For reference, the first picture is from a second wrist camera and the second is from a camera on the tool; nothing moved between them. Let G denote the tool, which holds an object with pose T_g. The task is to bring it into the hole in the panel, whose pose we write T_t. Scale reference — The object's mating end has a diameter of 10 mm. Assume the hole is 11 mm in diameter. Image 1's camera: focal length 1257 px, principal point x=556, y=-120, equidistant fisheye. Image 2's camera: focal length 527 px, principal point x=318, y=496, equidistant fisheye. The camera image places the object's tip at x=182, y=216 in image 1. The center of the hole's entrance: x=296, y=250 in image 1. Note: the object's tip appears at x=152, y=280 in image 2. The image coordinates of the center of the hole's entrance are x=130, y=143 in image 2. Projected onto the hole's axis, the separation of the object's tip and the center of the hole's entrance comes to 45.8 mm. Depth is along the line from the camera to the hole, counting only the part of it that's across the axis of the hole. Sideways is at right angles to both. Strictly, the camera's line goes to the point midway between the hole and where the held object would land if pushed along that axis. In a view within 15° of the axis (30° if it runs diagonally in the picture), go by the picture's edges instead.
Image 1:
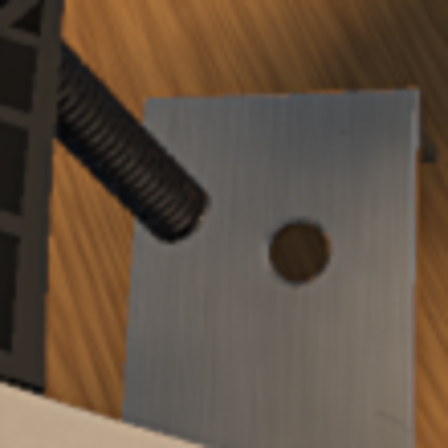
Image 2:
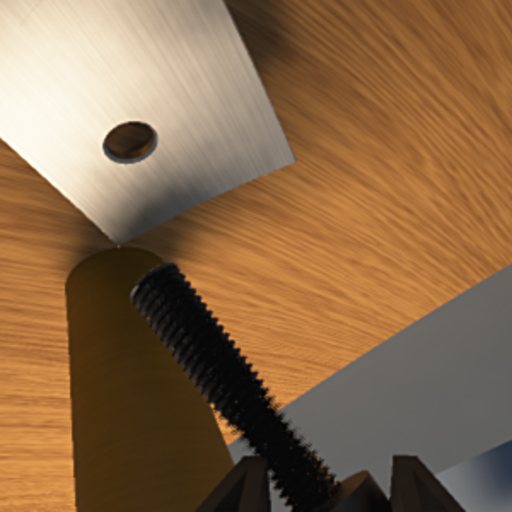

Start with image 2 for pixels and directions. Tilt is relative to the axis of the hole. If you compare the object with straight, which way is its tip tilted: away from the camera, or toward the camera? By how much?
Toward the camera, 15 degrees

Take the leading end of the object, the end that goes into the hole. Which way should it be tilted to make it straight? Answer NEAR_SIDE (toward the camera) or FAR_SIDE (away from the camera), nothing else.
FAR_SIDE

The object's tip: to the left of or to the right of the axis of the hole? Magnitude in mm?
0 mm

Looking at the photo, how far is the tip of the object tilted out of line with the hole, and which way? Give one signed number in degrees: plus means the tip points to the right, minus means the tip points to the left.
-23°

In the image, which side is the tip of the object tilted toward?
Left

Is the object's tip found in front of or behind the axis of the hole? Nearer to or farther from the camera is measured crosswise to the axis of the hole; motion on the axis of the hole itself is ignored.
In front
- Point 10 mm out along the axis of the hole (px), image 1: x=277, y=239
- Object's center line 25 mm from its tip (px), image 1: x=72, y=104
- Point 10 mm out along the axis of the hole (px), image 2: x=134, y=169
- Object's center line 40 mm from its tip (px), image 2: x=295, y=470
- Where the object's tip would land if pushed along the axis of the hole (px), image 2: x=126, y=129
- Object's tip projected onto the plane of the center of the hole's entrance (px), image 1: x=289, y=273

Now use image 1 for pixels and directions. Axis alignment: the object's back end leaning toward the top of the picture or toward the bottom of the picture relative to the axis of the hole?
Up
